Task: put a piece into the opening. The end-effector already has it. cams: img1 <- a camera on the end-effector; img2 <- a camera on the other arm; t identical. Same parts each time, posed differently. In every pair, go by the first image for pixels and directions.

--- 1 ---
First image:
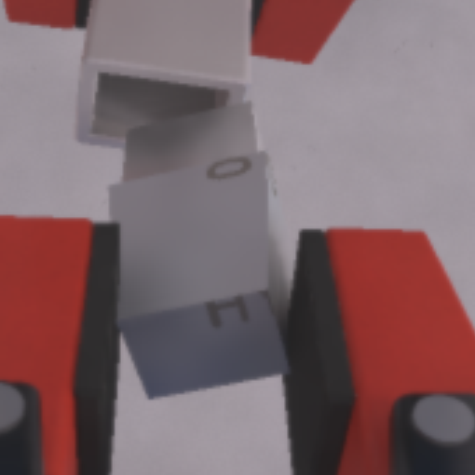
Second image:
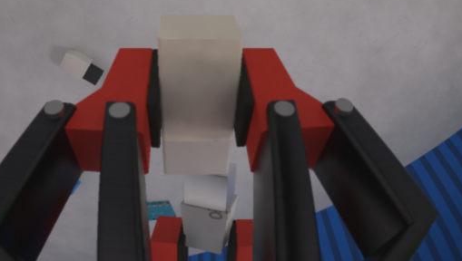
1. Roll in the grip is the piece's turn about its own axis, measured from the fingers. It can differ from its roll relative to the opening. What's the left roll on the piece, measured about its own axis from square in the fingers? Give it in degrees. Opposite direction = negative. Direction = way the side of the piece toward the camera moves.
17
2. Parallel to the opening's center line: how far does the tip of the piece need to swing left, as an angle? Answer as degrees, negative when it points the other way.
-2
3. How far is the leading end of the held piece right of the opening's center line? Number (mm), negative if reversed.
5.6
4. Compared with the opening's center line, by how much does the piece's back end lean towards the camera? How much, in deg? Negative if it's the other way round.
20
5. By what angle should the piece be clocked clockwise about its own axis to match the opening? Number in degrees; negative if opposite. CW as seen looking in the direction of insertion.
24
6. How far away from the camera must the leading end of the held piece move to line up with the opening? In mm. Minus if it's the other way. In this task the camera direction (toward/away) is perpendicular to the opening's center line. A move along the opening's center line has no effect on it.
-0.6
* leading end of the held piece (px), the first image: (200, 151)

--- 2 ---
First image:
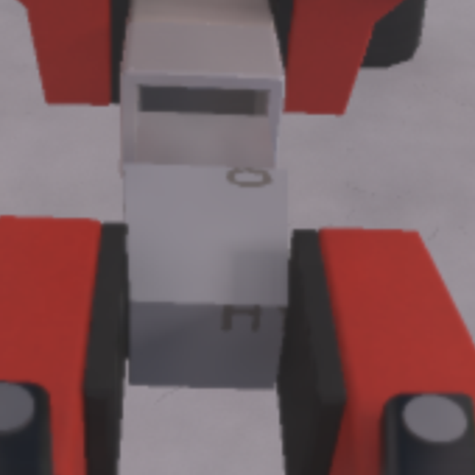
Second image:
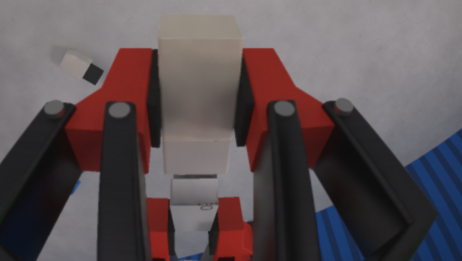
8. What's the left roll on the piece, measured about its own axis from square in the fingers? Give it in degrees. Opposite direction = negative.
0
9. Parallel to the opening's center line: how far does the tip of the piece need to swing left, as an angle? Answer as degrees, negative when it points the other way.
0
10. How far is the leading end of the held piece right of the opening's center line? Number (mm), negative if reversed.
0.0
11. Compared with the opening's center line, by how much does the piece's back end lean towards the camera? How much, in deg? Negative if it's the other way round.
0
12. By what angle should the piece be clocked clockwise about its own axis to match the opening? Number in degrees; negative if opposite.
0
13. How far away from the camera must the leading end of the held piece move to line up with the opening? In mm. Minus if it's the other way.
0.0
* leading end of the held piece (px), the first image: (200, 151)
